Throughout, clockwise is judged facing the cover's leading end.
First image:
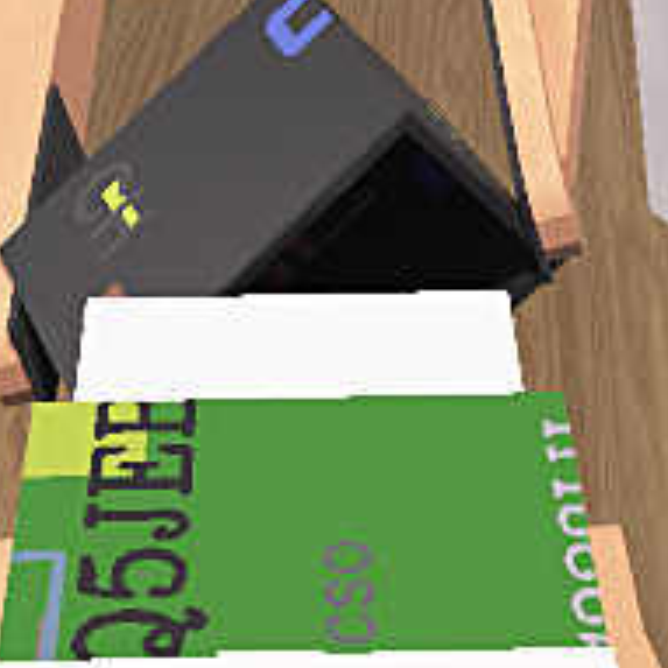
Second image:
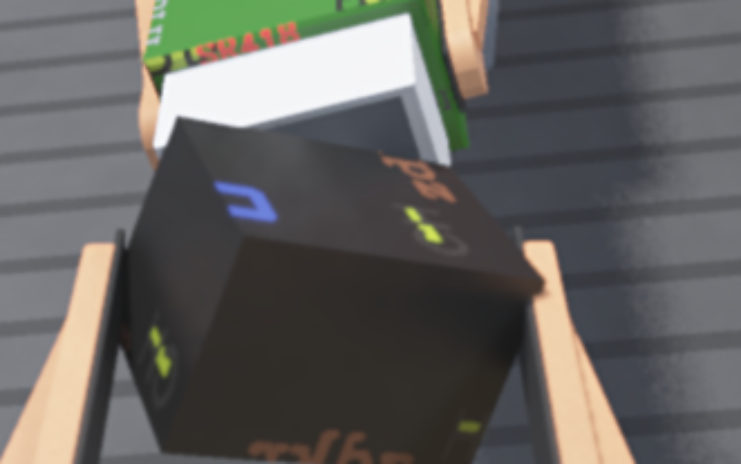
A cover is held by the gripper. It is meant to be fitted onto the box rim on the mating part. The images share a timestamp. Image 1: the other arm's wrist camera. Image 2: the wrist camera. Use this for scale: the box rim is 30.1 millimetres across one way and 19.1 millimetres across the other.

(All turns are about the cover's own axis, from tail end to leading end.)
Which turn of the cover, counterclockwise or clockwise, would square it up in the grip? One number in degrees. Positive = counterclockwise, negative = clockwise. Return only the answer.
-21
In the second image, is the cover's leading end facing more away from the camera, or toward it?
Away
